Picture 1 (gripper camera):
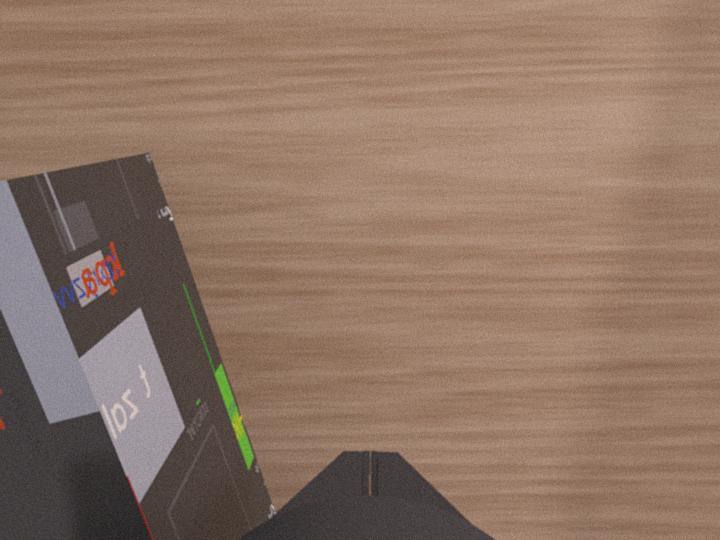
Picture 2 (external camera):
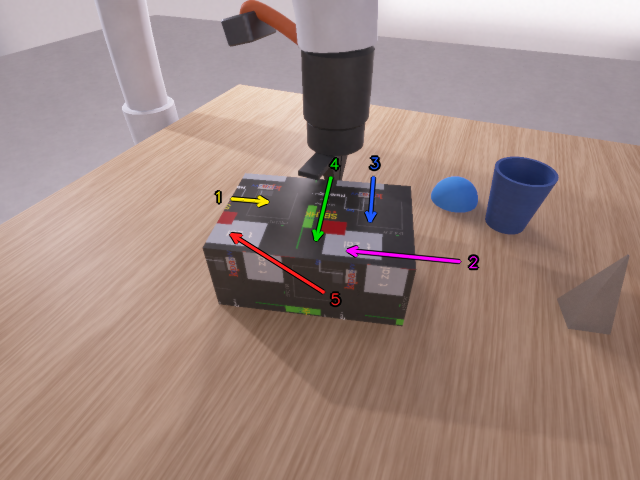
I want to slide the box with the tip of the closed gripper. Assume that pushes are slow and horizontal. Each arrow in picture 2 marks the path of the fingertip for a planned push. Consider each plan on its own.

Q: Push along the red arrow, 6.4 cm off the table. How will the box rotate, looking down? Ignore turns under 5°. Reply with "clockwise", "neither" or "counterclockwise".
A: clockwise

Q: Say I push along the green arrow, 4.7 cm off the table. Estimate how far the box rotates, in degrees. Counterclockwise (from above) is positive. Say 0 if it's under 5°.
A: 0
